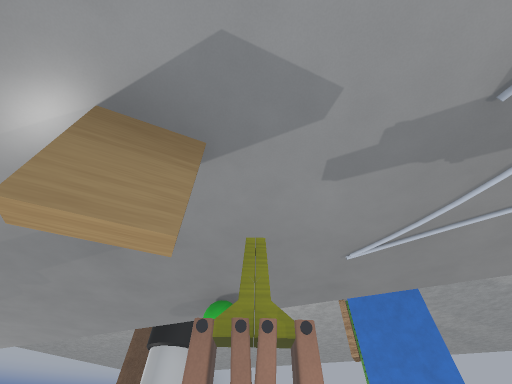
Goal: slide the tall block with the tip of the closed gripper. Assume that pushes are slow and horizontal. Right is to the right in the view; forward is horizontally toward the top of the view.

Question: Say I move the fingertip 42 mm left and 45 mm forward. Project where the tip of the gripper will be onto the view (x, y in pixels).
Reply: (154, 185)

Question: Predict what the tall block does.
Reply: It slides, and turns counterclockwise by about 25° (seen from above).
